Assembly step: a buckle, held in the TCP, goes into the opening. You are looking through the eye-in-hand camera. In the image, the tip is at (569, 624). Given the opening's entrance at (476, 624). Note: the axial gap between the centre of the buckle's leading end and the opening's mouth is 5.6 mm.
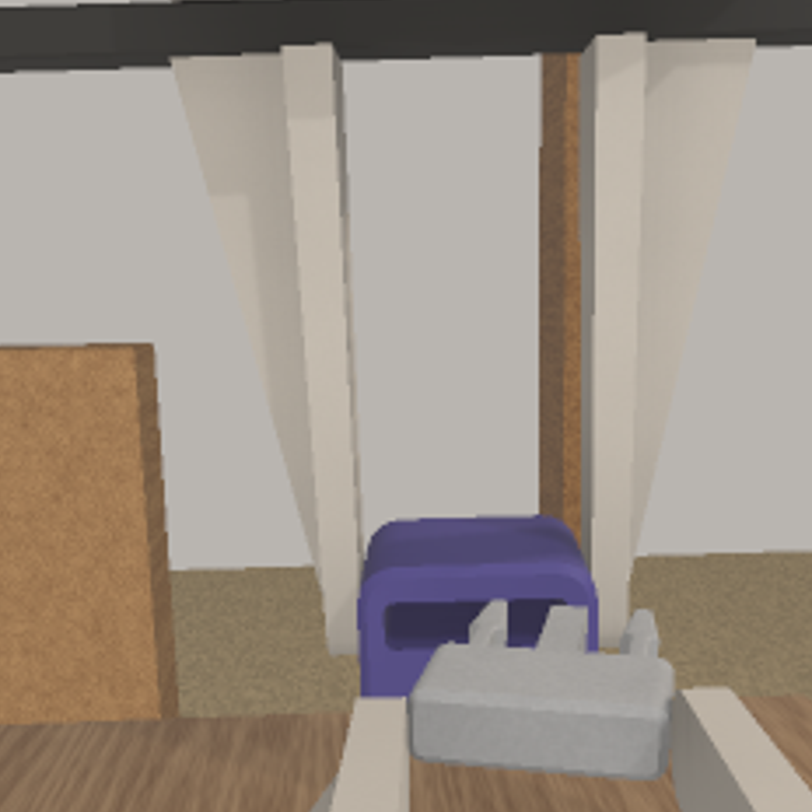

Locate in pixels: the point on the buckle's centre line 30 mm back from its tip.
(542, 711)

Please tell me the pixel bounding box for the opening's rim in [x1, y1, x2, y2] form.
[382, 597, 568, 650]

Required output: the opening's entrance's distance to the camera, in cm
17.5 cm

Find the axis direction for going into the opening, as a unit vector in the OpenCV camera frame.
[0.00, -0.31, 0.95]

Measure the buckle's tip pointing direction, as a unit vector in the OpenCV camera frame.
[0.19, -0.32, 0.93]

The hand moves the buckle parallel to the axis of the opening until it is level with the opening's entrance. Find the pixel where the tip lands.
(565, 611)

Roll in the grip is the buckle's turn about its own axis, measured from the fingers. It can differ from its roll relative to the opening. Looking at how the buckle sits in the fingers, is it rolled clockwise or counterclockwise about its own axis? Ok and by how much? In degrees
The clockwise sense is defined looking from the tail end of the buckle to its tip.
clockwise, 2°

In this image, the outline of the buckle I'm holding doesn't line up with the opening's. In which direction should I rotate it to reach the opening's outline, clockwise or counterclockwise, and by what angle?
Counterclockwise, 2°.

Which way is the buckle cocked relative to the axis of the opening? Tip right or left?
right
